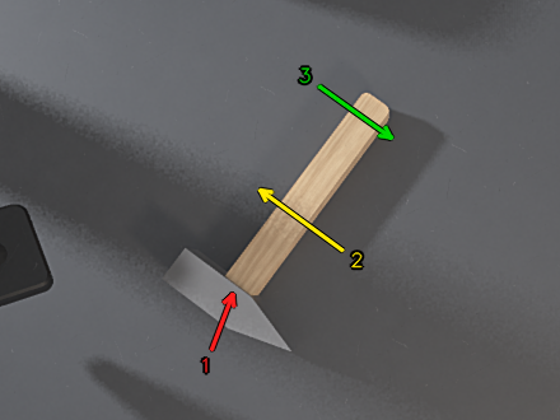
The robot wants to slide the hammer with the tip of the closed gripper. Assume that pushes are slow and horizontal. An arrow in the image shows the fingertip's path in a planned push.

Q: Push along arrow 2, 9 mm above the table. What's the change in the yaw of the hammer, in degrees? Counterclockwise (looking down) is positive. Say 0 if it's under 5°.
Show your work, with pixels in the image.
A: The push goes from (342, 250) to (260, 190).
In the image, it goes mostly left.
The center of mass is at (234, 287).
The push's line passes above the center of mass.
Pushing left, above the center of mass, turns it counterclockwise.
Answer: 35
